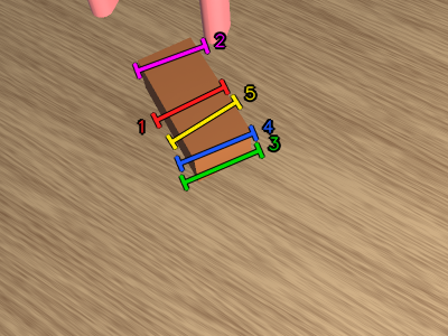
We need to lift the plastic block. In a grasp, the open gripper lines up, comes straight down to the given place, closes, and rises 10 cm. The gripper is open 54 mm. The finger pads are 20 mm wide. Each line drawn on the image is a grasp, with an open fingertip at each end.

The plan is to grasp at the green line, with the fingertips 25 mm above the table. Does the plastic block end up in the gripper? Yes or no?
No
